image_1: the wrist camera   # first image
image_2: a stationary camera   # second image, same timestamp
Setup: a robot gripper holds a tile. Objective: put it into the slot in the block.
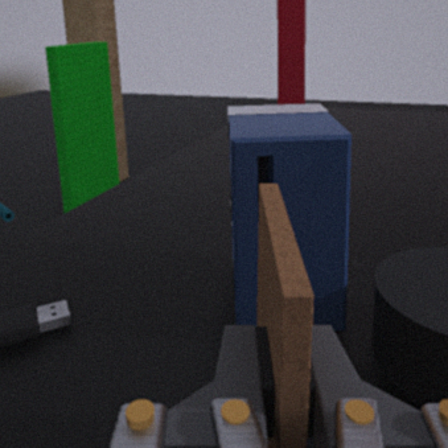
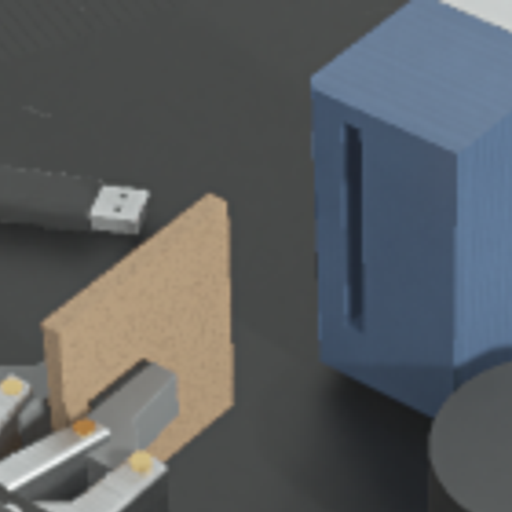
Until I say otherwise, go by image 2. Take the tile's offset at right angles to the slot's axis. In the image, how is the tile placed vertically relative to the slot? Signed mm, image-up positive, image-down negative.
+6 mm

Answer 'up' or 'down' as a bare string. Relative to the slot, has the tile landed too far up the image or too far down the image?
up

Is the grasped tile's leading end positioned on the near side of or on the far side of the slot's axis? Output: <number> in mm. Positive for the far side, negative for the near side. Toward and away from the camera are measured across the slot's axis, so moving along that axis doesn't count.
-2

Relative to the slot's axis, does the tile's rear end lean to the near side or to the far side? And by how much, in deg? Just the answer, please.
0 deg

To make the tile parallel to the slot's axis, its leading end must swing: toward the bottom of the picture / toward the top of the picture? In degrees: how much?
0 deg

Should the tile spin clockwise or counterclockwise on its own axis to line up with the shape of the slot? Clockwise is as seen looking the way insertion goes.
counterclockwise

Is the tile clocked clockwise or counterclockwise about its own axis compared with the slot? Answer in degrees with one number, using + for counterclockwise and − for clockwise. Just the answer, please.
-2
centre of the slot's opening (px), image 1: (266, 230)
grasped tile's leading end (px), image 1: (266, 277)
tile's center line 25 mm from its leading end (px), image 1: (275, 337)
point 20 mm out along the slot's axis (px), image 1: (271, 257)
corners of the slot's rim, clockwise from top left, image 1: (257, 155), (273, 155), (274, 299), (259, 299)
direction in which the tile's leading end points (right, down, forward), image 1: [0.00, -0.23, 0.97]
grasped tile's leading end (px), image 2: (222, 301)
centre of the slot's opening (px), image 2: (352, 231)
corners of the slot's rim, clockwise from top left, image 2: (340, 120), (360, 129), (364, 335), (344, 326)
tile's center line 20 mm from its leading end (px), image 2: (161, 350)
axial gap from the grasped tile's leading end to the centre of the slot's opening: 40 mm
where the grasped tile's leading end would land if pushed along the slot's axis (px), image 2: (339, 207)
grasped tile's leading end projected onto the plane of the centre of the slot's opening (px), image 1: (256, 217)

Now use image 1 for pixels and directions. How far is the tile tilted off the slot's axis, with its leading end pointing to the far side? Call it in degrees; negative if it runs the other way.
0

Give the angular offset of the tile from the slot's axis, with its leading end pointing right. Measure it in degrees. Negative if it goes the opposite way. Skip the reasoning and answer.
0
